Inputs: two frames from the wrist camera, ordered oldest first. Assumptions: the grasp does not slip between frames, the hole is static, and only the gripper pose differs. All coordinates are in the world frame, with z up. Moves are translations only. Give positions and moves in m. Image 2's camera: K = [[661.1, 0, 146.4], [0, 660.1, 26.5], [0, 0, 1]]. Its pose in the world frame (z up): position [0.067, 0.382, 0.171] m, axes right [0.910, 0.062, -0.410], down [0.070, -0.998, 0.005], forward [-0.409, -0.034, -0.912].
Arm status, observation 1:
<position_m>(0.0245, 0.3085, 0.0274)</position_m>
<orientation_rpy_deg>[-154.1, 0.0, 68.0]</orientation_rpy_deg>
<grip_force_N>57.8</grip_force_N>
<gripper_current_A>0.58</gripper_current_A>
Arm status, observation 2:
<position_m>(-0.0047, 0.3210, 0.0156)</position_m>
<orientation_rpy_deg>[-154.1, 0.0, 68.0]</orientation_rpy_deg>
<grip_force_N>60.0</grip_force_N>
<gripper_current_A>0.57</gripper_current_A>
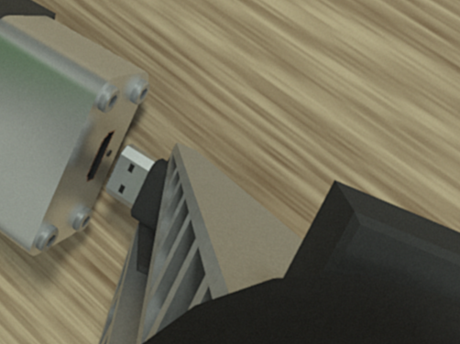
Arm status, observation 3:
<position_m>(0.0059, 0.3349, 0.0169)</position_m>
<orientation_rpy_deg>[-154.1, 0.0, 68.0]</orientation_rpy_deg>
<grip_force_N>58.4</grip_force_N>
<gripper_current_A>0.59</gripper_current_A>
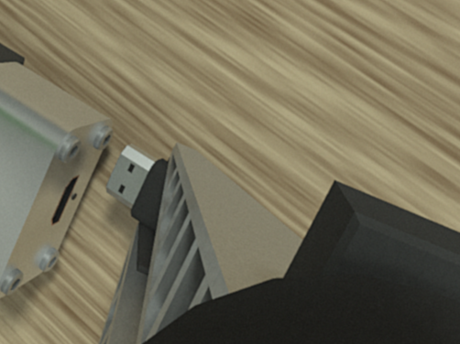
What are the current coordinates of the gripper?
(0.0059, 0.3349, 0.0169)
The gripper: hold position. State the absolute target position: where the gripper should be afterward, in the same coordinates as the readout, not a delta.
(0.0059, 0.3349, 0.0169)
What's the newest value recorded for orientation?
[-154.1, 0.0, 68.0]
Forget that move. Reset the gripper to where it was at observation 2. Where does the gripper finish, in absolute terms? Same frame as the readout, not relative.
(-0.0047, 0.3210, 0.0156)
